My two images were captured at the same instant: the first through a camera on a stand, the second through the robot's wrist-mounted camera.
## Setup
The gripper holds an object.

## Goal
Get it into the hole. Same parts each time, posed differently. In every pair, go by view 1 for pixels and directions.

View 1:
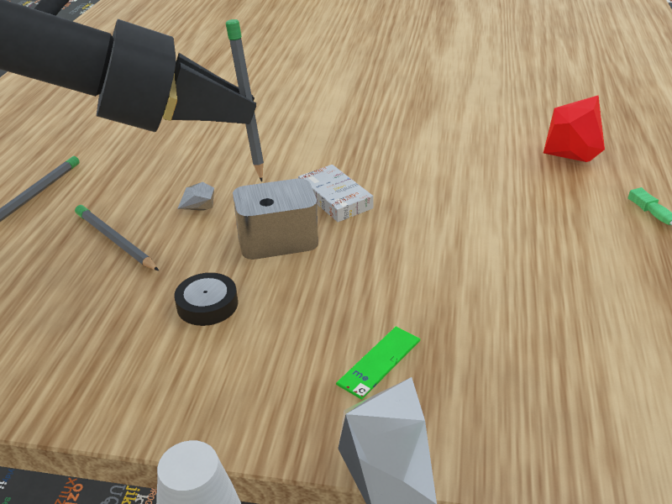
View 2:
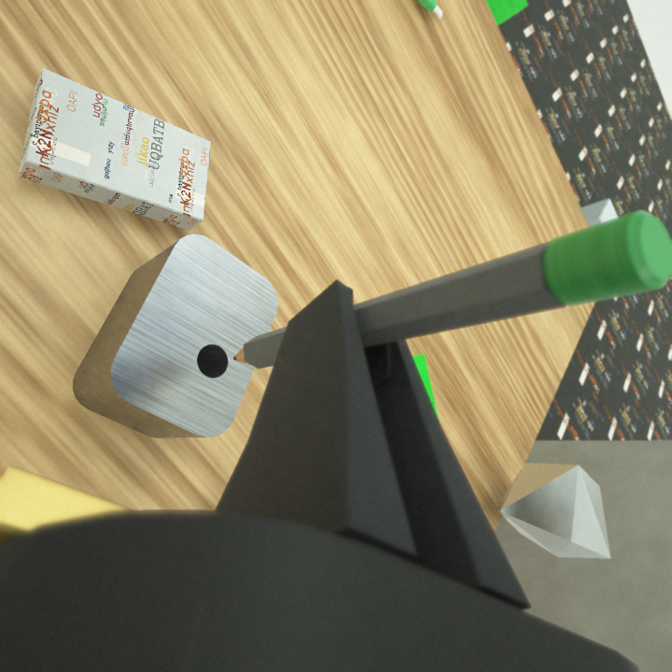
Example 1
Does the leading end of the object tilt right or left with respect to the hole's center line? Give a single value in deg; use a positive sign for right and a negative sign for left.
5

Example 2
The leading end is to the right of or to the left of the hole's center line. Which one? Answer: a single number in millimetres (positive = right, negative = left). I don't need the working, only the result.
-2.6

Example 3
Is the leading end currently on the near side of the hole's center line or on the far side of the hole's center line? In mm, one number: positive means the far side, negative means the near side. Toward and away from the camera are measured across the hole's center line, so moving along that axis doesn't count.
1.3
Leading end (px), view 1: [261, 181]

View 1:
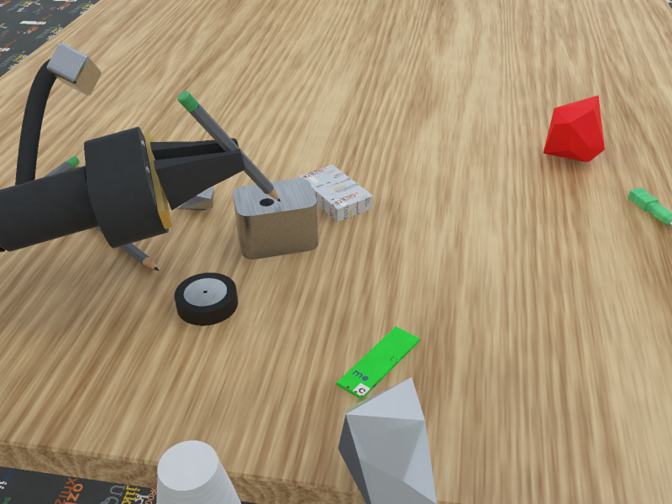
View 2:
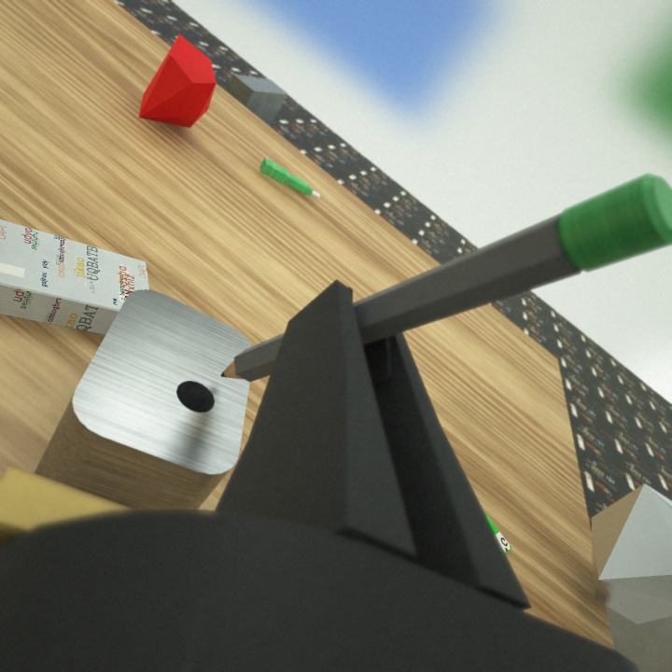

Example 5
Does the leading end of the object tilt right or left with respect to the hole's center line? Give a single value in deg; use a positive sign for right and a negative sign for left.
29

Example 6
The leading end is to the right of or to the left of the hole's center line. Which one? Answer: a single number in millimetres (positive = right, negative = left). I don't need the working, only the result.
11.5

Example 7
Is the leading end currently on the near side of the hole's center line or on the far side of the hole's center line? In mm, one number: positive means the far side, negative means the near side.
-4.6
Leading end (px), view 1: [280, 201]

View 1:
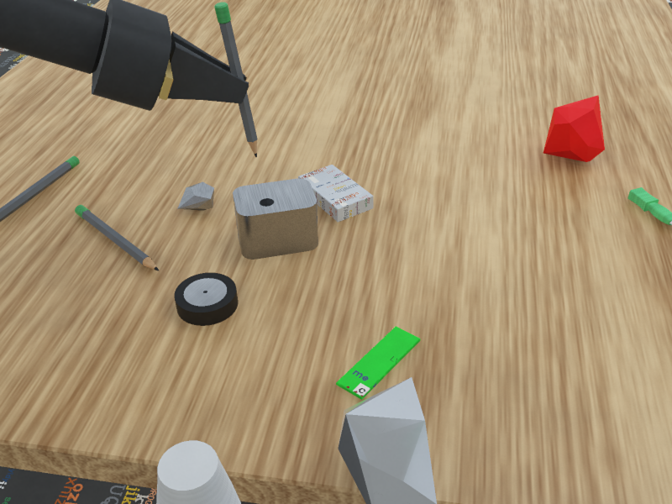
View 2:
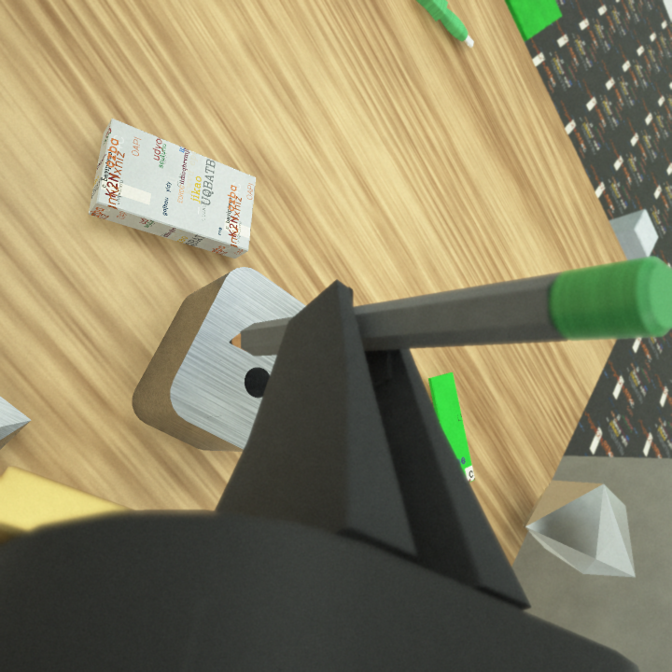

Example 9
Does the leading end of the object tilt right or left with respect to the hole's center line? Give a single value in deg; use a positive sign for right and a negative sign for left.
7

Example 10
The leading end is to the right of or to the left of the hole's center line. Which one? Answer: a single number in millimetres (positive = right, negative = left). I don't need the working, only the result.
-5.3

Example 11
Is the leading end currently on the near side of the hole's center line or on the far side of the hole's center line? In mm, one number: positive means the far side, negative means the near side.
28.2
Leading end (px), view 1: [256, 157]
